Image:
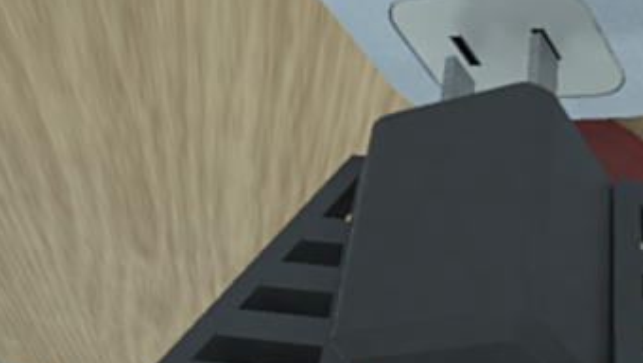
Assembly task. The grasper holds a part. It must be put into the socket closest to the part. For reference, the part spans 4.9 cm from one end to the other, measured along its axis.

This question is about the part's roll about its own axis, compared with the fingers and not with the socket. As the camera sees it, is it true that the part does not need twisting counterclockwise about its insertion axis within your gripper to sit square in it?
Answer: Yes
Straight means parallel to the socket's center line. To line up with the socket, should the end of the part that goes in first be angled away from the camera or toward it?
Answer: toward
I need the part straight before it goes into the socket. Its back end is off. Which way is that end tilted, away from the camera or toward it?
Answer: Toward the camera.
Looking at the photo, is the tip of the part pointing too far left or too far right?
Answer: It's pointing too far left.
